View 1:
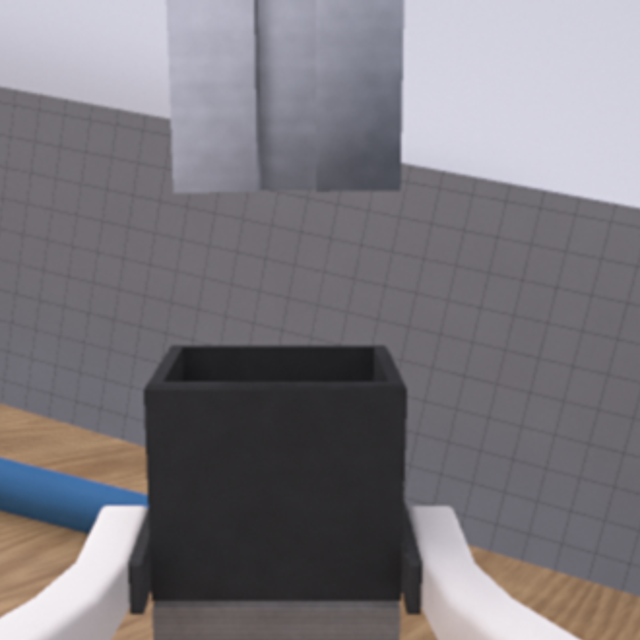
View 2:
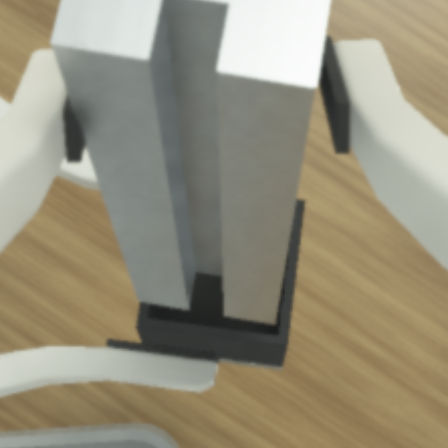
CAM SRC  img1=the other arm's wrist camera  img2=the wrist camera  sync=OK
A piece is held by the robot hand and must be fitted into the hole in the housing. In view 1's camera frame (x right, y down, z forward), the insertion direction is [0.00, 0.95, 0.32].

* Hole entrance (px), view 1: (277, 363)
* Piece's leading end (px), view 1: (291, 188)
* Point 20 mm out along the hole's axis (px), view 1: (276, 153)
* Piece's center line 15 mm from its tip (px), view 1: (289, 17)
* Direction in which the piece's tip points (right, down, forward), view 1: [0.01, 0.95, 0.32]
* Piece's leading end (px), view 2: (218, 245)
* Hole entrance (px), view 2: (222, 261)
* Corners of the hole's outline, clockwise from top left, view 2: (167, 190), (294, 207), (278, 336), (147, 318)
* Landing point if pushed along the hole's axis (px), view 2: (219, 270)
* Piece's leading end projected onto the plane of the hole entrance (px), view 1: (291, 363)
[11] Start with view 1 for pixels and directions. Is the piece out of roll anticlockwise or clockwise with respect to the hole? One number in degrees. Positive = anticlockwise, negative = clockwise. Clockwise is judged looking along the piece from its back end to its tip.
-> -2
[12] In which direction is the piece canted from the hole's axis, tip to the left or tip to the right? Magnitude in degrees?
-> Right, 1 degree
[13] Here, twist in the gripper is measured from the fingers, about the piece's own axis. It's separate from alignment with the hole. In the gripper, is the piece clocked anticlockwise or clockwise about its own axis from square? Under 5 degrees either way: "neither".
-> Clockwise
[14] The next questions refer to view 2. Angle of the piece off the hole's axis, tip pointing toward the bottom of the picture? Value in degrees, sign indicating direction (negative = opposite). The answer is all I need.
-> +1
